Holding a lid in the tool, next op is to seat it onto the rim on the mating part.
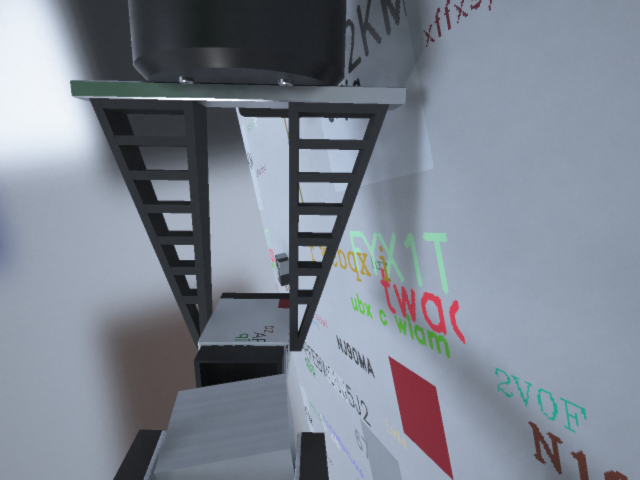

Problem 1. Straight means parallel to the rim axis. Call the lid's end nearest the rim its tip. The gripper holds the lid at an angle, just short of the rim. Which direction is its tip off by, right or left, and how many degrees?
Left, 7 degrees
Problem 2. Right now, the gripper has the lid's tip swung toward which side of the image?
Left
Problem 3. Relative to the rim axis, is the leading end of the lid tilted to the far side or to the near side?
near side
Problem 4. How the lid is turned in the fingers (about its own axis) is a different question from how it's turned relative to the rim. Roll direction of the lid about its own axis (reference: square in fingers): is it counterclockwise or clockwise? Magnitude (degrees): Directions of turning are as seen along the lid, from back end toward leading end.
counterclockwise, 7 degrees
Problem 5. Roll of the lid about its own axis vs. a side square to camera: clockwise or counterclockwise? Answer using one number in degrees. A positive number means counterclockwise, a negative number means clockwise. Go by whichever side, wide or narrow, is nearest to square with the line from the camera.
14
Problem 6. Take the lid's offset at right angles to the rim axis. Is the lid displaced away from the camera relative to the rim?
Yes
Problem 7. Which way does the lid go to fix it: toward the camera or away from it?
Toward the camera, 2.5 mm.
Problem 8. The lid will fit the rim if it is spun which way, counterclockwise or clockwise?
clockwise
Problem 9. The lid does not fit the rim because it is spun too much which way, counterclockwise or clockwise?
counterclockwise
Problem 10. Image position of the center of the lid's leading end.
(238, 404)
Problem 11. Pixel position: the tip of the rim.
(239, 380)
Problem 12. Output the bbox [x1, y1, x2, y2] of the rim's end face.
[193, 360, 282, 399]
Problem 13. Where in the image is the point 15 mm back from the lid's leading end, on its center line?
(234, 441)
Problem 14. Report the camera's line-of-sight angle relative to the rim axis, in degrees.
39 degrees
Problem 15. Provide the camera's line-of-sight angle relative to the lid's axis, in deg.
45 degrees
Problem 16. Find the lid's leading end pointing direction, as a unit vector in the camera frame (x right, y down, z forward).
[-0.13, -0.37, 0.92]
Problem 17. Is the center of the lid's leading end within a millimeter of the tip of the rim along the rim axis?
no
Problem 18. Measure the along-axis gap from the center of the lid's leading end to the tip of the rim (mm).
9.5 mm
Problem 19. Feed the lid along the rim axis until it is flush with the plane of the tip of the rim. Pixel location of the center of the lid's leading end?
(242, 386)
